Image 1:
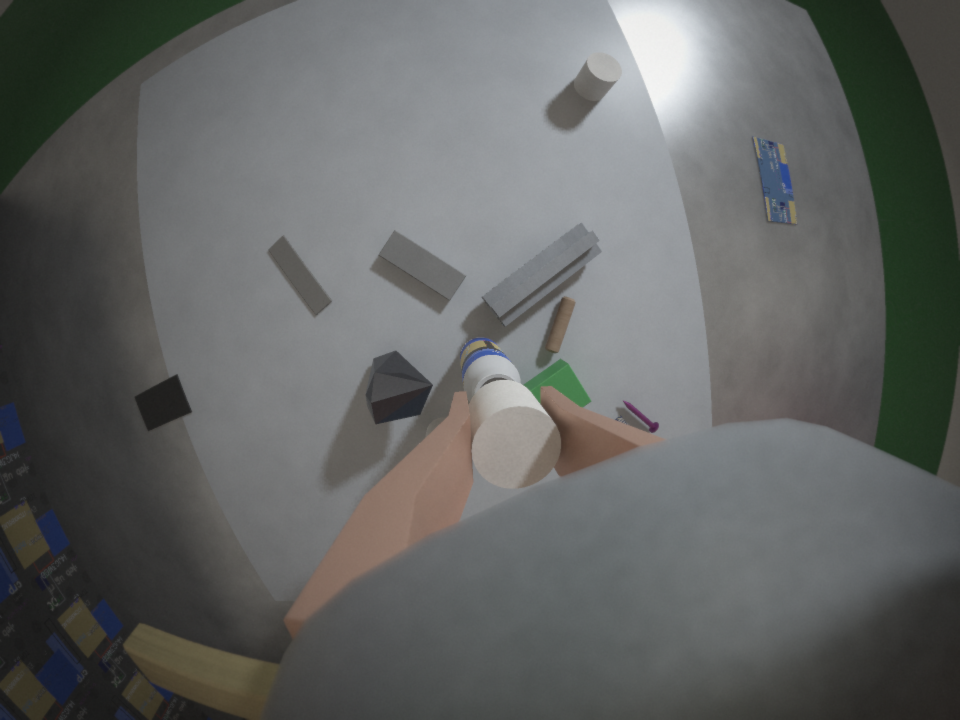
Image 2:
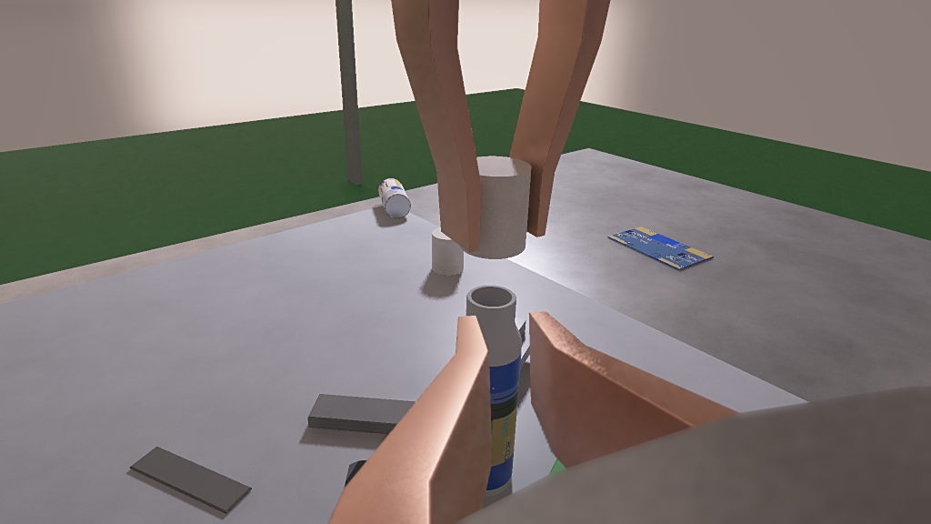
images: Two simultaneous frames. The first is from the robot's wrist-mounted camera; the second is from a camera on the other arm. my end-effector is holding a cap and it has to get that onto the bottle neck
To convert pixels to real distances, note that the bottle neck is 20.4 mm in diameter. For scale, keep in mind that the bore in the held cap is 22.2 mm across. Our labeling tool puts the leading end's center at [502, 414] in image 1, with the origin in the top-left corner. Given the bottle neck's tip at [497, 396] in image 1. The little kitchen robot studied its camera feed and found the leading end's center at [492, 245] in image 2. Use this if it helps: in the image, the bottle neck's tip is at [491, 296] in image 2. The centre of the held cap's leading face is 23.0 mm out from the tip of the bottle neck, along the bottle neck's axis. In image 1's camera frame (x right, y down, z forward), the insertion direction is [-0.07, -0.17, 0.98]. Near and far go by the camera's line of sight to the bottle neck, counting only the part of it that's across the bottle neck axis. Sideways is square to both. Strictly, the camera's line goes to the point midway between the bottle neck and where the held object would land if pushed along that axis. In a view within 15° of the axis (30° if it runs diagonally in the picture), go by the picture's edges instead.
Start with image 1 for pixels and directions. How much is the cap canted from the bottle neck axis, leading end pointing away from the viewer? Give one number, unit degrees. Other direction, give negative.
0
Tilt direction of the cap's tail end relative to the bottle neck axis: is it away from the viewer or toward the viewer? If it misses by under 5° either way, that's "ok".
ok
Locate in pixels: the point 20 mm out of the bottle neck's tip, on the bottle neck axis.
[504, 411]
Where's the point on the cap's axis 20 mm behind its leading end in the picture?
[511, 434]
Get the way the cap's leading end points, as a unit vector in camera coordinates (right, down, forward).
[-0.07, -0.17, 0.98]
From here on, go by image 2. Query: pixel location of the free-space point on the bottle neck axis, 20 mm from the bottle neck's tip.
[493, 251]
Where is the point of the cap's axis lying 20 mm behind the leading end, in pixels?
[494, 196]
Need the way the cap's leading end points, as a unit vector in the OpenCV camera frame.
[-0.02, 0.90, 0.44]
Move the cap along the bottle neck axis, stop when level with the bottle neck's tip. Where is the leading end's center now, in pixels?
[489, 296]
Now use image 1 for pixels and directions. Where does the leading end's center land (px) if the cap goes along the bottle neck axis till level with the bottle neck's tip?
[495, 397]
